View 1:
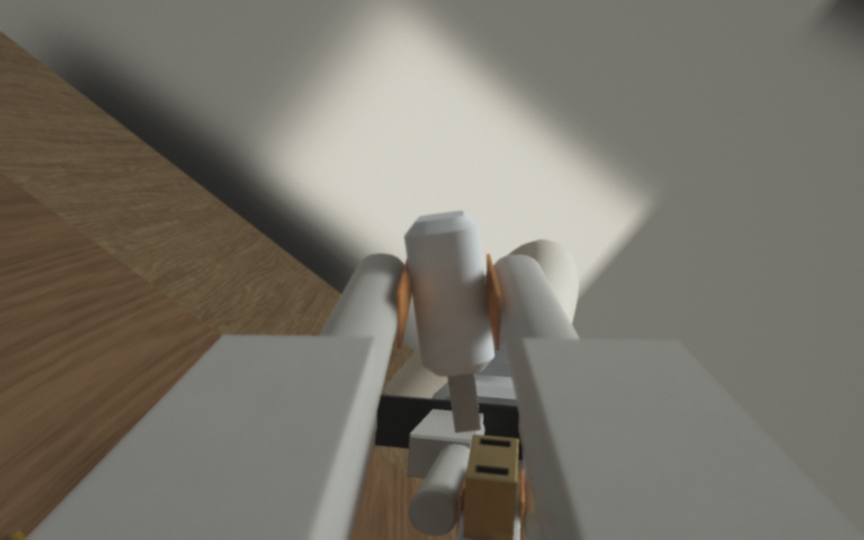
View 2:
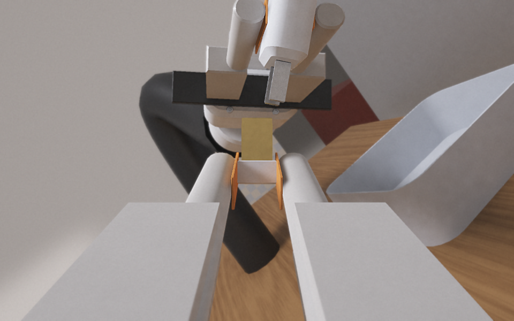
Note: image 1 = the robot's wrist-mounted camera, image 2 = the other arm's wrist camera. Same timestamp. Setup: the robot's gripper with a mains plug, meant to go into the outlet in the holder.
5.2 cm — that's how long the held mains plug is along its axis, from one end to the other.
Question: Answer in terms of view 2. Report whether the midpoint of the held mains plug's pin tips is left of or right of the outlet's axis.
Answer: Right
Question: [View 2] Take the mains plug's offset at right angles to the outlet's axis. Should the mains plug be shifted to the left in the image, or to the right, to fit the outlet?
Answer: It should be shifted to the left.
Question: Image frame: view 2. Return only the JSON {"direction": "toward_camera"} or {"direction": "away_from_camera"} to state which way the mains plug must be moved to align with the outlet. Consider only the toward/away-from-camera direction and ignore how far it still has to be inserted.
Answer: {"direction": "away_from_camera"}
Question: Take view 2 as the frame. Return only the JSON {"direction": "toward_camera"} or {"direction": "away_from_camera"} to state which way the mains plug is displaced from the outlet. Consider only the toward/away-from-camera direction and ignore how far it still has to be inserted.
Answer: {"direction": "toward_camera"}
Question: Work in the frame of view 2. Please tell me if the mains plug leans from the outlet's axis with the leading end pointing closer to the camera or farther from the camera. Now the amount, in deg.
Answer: Farther, 5°
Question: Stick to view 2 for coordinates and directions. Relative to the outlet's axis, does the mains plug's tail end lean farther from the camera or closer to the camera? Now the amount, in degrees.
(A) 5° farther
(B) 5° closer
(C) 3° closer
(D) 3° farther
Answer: B
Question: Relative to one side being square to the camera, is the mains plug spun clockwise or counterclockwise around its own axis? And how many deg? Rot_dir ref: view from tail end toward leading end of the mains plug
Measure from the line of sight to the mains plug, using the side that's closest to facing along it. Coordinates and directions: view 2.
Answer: Counterclockwise, 8°
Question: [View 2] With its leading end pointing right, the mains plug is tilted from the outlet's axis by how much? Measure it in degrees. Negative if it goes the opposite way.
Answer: -10
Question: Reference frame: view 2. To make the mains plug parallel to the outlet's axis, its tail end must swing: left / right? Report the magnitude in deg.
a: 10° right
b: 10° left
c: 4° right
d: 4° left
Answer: b
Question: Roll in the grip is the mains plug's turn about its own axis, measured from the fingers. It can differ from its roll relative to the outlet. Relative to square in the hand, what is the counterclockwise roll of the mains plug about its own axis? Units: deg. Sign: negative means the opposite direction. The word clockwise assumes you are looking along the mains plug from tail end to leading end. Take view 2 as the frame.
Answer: 0
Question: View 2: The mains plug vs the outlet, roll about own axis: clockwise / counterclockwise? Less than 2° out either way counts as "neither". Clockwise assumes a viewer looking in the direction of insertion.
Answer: Counterclockwise
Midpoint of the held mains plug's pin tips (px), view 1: (467, 420)
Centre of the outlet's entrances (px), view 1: (493, 455)
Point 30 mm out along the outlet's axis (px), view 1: (499, 342)
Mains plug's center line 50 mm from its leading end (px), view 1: (441, 222)
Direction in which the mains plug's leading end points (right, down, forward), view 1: [0.13, 0.98, 0.14]
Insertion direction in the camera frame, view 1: [-0.02, 0.96, 0.26]
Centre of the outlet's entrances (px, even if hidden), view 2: (257, 122)
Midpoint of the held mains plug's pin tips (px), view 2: (274, 103)
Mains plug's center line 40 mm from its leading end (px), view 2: (290, 6)
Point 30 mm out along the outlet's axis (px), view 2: (257, 51)
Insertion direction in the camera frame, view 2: [0.00, 1.00, -0.07]
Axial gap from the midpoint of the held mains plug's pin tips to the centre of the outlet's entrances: 7 mm
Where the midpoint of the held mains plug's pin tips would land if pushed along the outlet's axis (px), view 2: (274, 120)
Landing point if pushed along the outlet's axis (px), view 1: (466, 446)
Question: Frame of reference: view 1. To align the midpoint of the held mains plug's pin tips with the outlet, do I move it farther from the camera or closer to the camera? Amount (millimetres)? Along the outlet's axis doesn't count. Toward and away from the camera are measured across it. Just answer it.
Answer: Closer, 3 mm
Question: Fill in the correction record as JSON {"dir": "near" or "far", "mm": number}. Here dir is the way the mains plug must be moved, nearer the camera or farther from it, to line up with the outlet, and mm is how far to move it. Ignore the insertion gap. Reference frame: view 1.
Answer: {"dir": "near", "mm": 3}
